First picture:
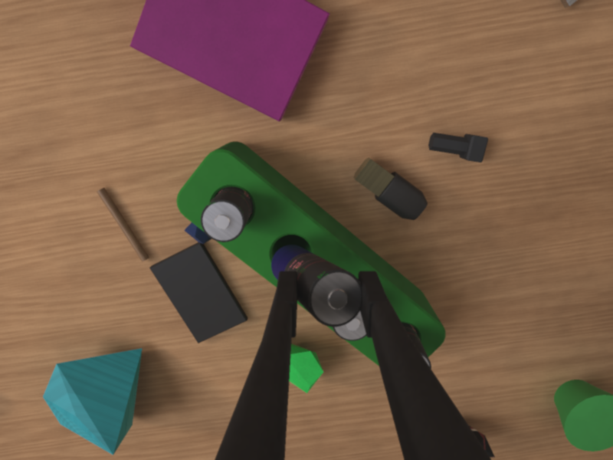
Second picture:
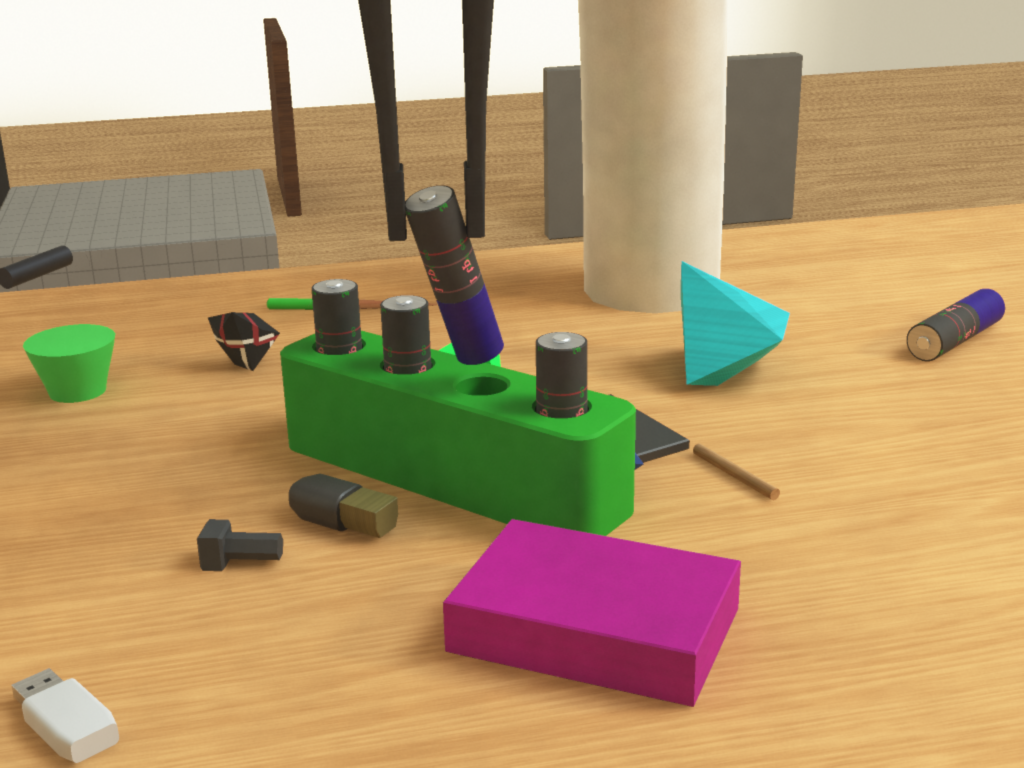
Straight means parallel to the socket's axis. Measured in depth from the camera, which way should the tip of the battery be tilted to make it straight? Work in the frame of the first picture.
Toward the camera
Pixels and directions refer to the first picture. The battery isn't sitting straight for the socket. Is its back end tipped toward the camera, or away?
Toward
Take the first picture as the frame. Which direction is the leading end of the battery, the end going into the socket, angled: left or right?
left
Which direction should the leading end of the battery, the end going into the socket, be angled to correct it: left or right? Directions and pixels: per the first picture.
right
